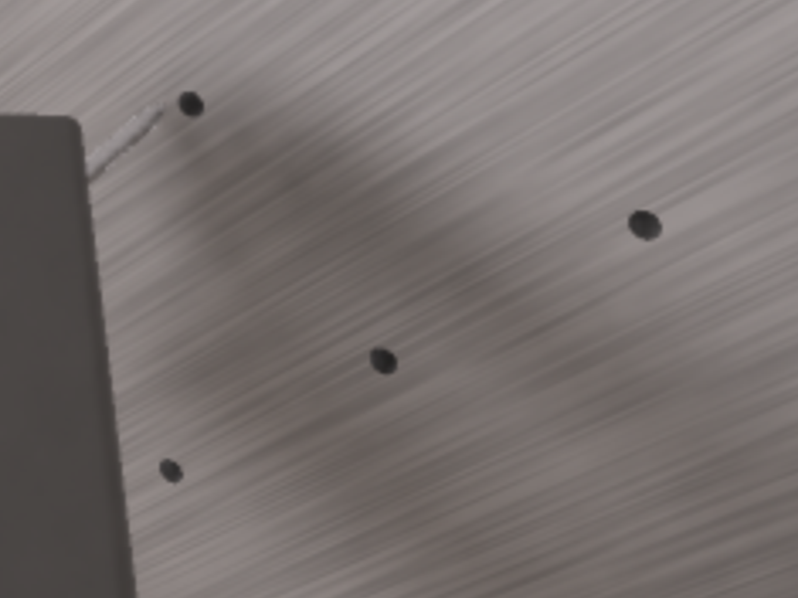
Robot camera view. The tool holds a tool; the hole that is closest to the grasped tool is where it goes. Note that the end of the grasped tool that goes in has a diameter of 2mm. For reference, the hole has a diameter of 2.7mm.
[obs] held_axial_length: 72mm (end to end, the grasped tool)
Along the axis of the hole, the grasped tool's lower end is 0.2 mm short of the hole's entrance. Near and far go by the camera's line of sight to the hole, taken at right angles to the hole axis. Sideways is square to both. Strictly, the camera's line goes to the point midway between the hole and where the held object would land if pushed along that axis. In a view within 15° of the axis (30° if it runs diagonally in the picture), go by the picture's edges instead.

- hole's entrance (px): (191, 104)
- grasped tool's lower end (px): (165, 104)
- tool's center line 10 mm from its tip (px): (114, 148)
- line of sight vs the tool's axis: 38°
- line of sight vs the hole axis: 34°
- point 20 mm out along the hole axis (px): (92, 191)
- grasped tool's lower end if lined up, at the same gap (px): (190, 104)
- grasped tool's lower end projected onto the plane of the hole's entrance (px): (166, 103)
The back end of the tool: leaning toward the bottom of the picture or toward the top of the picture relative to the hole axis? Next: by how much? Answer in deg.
0°
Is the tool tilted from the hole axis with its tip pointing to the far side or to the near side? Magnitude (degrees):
3° to the near side
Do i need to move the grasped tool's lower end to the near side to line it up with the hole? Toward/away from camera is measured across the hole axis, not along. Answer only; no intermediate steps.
yes
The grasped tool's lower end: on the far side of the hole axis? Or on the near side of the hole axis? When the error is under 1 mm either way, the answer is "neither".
far side
